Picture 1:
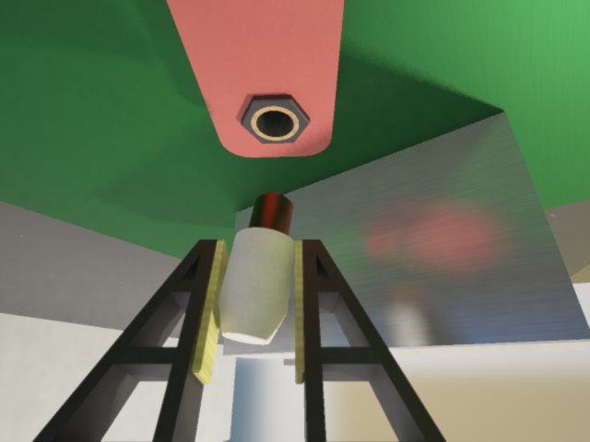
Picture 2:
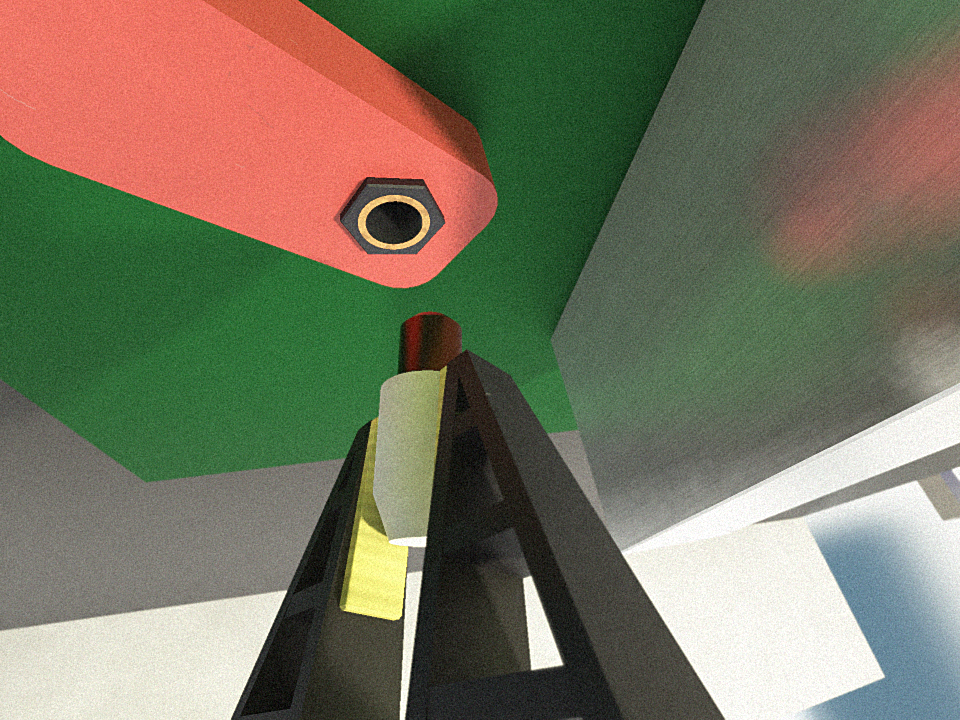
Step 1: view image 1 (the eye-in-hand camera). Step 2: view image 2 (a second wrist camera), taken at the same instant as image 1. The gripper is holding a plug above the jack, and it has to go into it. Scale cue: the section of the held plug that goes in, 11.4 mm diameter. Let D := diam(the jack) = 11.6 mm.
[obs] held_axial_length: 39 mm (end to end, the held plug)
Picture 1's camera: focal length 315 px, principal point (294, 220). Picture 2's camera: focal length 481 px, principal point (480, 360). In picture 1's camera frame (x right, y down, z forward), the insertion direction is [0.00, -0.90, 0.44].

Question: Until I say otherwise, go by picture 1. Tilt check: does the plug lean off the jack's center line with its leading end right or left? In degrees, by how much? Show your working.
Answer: Leading end at (275, 200)
30 mm back along its center line: (253, 302)
If it were straight, that would be at (272, 306)
The difference has a component of 18.3 px left
At about 4.12 px/mm, that's 18.3 / 4.12 = 4.4 mm
Its tail end leans asin(4.4 / 30) = 8° that way, so its leading end points right
=> right, 8 degrees
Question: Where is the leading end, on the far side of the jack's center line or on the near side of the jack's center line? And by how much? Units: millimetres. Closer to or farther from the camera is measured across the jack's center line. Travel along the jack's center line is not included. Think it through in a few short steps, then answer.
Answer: Picture 1: leading end at (275, 200), jack at (275, 124)
Picture 2: leading end at (431, 323), jack at (394, 223)
Let g be the gap along the axis, d the offset away from picture 1's camera, and s the offset to the right in picture 1
s ≈ 1.0 mm
In picture 1 it looks 21.0 mm out along the axis: 0.73 g + 0.68 d = 21.0
In picture 2 it looks 4.3 mm across the axis (right is positive): 0.71 d + 0.71 s = 4.3
Solving: g = 24.1 mm, d = 5.1 mm
=> far side, 5.1 mm
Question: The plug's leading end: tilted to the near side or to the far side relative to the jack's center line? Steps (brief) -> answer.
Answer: If it were straight, the plug would be seen about 60° from end-on
It's seen about 57° from end-on
Its tail end leans 60 - 57 = 3° to the near side, so its leading end points to the far side
=> far side
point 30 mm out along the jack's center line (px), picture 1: (271, 210)
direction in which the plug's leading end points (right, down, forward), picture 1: [0.14, -0.85, 0.51]
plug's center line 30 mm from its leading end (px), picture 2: (427, 484)
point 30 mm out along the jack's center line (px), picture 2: (410, 345)
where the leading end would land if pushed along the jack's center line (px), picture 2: (416, 232)
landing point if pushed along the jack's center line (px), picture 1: (277, 135)
